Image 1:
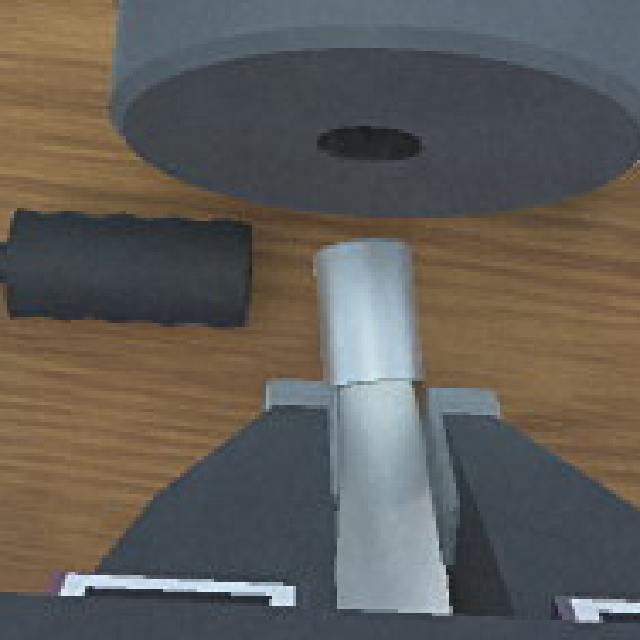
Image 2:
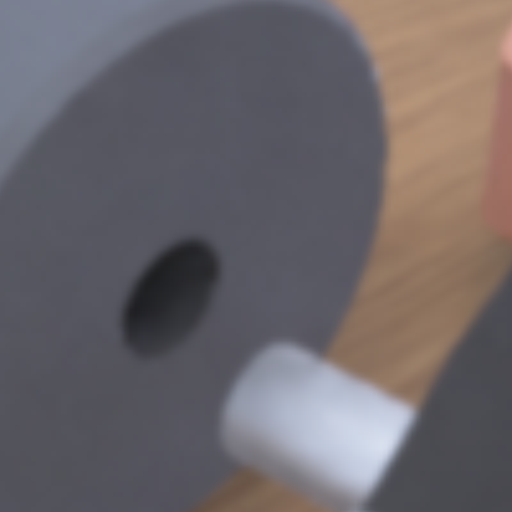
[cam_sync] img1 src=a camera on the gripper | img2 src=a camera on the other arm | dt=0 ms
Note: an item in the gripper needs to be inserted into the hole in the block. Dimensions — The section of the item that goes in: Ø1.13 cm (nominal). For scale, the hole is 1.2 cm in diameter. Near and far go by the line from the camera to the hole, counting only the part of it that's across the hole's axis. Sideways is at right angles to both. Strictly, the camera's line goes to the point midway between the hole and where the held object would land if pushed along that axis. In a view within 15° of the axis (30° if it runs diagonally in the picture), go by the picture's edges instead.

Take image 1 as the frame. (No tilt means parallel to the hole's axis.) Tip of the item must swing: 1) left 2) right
2
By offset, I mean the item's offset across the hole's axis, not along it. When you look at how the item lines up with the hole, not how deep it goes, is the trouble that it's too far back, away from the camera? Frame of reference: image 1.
Yes
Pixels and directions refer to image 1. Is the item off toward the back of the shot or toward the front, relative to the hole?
Toward the back
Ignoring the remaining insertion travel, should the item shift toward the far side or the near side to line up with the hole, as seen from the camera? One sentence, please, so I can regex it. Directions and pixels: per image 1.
It should shift toward the near side.
